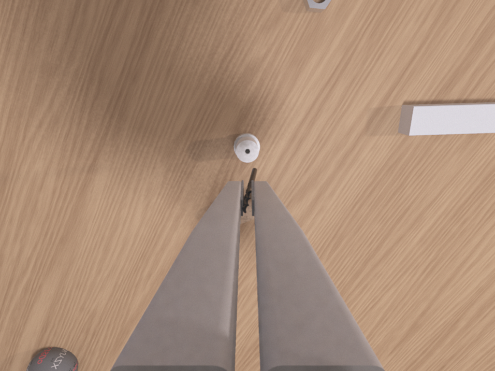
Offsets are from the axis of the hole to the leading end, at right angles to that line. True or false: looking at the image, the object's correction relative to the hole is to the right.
False
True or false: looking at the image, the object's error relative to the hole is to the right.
True
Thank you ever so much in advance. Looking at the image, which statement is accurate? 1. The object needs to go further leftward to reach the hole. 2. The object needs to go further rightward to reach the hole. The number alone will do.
1
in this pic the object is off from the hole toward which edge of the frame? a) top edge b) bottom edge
b
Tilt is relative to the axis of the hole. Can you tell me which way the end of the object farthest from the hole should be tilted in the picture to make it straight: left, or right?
Right
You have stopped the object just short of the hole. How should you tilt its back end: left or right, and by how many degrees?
Right, 8°
